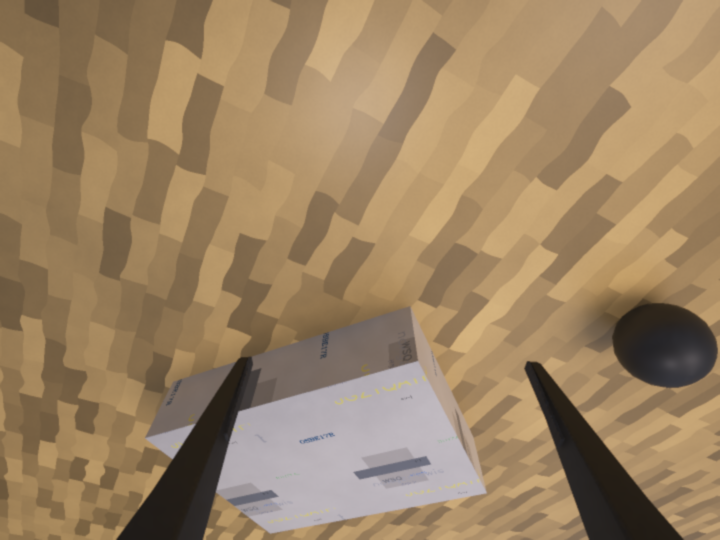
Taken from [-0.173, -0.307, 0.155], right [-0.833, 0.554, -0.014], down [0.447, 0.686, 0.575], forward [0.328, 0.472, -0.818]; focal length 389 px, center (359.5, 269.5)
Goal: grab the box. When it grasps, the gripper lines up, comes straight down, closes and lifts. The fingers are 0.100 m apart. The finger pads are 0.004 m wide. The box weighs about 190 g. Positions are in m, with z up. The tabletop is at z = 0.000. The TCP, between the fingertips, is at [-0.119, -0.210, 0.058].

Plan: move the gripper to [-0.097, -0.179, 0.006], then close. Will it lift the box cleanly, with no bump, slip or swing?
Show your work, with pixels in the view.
Open fingertips: [285, 335] and [473, 337]
Their height above the table: 0.006 m
Way in: clear.
The fingers overlap it by 0.031 m from their tips.
They meet a corner or a slope.
That's too steep for friction to hold.
Answer: No.

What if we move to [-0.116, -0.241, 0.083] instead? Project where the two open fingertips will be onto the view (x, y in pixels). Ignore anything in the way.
[146, 371] and [503, 376]

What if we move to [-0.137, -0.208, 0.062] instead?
[292, 354] and [582, 359]
